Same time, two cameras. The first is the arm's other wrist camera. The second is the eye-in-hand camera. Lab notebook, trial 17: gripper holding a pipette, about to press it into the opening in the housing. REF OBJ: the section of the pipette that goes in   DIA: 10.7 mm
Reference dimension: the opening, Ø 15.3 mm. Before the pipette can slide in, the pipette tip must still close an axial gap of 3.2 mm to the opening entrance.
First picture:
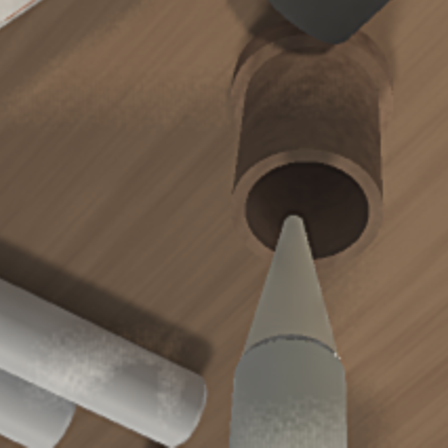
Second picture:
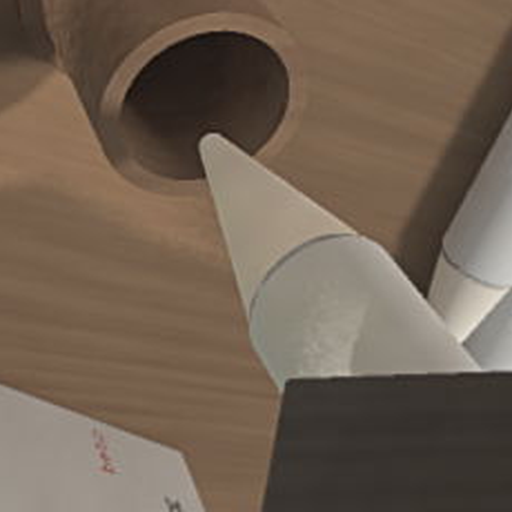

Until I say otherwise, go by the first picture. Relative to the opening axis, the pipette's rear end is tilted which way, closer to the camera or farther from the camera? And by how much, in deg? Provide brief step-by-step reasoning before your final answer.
If it were straight, the pipette would be seen about 40° from end-on
It's seen about 43° from end-on
Its rear end leans 43 - 40 = 3° farther from the camera, so its tip points closer to the camera
Answer: Farther, 3°
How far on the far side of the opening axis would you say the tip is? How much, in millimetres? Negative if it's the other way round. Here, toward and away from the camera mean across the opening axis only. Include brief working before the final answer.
The first picture: tip at (293, 222), opening at (307, 211)
The second picture: tip at (210, 144), opening at (207, 107)
Let g be the gap along the axis, d the offset away from the first picture's camera, and s the offset to the right in the first picture
s ≈ -1.6 mm
In the first picture it looks 1.3 mm out along the axis: 0.64 g + 0.77 d + 0.01 s = 1.3
In the second picture it looks -1.3 mm across the axis (right is positive): 0.95 d + 0.3 s = -1.3
Solving: g = 3.1 mm, d = -0.9 mm
Answer: -0.9
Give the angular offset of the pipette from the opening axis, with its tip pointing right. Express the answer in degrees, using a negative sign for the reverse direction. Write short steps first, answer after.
Tip at (293, 222)
30 mm back along its center line: (288, 437)
If it were straight, that would be at (281, 426)
The difference has a component of 7.1 px right
At about 10.18 px/mm, that's 7.1 / 10.18 = 0.7 mm
Its rear end leans asin(0.7 / 30) = 1° that way, so its tip points left
Answer: -1
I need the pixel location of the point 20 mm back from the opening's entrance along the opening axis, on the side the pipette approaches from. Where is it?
(301, 333)
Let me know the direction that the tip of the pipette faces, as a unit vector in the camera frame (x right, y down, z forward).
[-0.02, -0.50, 0.86]
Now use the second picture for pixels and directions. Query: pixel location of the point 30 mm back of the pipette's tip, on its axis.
(368, 366)
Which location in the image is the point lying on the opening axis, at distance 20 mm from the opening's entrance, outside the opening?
(289, 244)
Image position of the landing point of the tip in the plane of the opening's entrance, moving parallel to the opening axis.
(199, 124)
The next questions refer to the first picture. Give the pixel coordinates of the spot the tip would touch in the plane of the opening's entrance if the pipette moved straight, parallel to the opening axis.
(294, 205)
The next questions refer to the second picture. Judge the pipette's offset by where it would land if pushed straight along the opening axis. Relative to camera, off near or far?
Far
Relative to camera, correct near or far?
Near
